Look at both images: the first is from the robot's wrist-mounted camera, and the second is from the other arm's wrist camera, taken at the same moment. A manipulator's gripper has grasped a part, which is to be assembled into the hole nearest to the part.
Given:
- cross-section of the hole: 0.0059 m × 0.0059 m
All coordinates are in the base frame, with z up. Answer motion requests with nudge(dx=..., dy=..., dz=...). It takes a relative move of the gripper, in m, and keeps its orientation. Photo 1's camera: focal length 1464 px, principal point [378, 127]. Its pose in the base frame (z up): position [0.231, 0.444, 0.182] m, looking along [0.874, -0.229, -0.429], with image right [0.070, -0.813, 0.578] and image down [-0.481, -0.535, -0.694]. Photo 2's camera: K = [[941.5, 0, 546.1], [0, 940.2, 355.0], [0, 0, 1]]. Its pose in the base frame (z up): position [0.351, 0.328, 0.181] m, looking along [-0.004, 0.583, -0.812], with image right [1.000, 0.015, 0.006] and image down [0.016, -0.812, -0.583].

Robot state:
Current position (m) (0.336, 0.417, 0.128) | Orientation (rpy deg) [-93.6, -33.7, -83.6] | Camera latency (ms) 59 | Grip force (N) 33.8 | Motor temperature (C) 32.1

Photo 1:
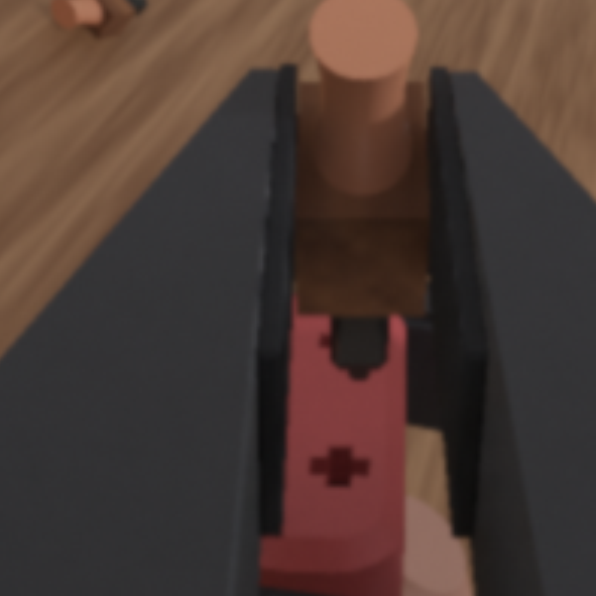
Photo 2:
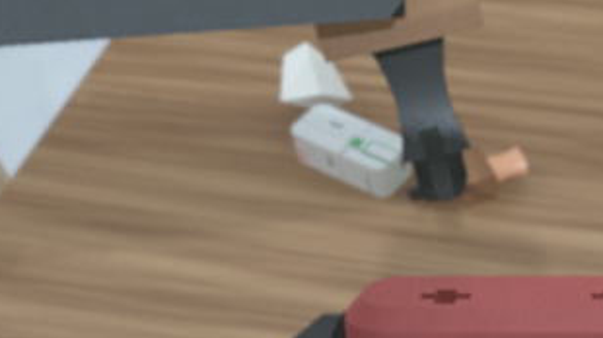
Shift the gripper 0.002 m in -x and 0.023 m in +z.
nudge(dx=-0.002, dy=0.000, dz=0.023)
